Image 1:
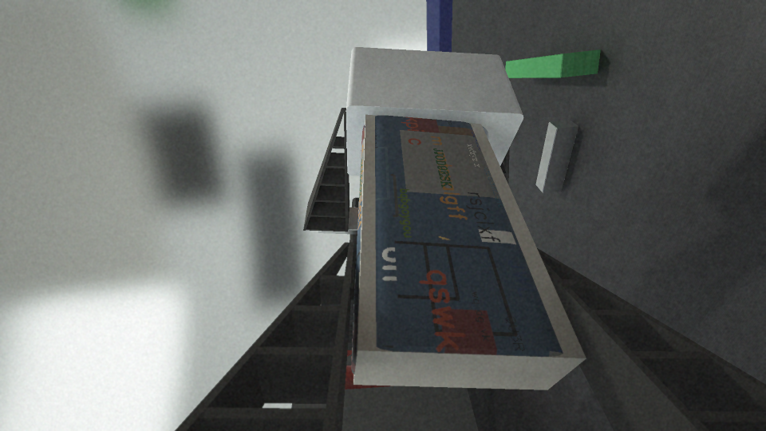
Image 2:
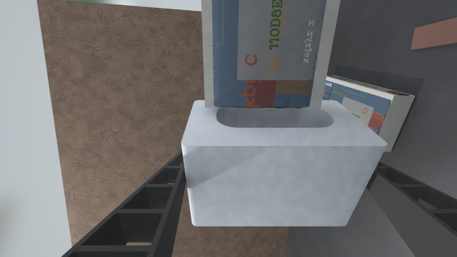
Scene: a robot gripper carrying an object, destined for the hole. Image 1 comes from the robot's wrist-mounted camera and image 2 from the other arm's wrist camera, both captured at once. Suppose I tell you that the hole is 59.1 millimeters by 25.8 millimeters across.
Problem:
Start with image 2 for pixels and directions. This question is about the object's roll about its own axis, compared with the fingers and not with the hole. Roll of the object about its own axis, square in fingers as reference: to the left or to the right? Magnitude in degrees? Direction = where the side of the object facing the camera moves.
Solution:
Left, 3°

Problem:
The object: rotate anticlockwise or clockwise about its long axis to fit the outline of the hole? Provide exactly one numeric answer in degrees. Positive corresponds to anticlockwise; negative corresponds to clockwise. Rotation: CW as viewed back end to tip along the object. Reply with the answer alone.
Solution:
2

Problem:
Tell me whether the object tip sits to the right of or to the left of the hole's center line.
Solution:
Left

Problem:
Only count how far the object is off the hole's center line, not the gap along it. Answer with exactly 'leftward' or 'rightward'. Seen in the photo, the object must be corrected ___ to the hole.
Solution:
rightward

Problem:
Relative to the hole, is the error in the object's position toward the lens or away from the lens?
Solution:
Away from the lens

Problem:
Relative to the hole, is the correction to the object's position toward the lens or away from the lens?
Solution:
Toward the lens

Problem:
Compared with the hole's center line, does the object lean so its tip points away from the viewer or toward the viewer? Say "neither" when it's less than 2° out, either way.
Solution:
Toward

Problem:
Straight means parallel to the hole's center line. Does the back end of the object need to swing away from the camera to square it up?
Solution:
No

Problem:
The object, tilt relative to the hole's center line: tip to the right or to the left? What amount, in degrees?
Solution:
Right, 2°

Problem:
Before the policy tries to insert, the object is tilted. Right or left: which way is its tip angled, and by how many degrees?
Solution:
Right, 2 degrees
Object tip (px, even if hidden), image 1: (419, 138)
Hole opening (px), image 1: (430, 142)
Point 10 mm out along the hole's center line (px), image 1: (432, 155)
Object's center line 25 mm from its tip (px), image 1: (424, 168)
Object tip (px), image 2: (258, 102)
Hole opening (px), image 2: (273, 115)
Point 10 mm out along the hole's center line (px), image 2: (275, 97)
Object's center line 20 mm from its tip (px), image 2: (261, 63)
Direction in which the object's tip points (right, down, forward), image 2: [0.00, 0.93, 0.37]
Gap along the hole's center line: 4.5 mm
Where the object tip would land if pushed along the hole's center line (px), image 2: (257, 110)
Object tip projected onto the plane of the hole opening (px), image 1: (418, 133)

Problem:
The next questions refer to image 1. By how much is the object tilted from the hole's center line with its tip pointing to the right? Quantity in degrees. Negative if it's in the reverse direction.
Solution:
-2

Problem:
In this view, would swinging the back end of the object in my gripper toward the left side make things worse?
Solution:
No

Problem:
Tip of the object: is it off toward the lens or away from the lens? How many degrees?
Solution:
Away from the lens, 9°
